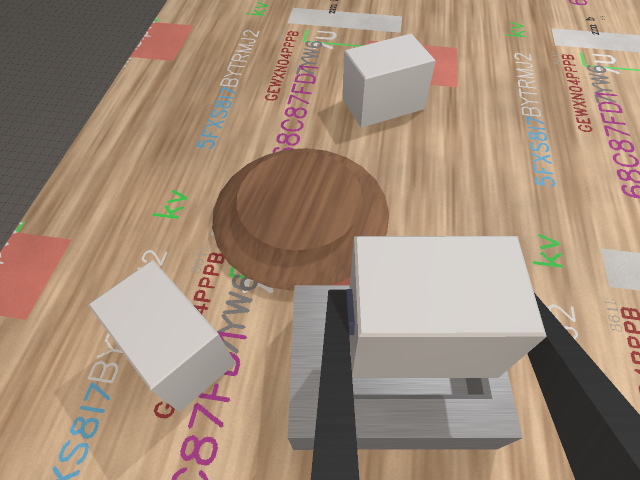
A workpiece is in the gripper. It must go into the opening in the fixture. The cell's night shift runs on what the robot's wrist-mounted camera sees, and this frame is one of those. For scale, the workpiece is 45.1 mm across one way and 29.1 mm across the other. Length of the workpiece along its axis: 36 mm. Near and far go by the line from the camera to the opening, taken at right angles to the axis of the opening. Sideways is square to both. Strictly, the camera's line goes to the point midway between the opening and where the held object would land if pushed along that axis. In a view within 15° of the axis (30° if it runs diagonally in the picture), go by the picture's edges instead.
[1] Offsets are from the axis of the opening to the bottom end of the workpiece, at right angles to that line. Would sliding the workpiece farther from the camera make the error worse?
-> No
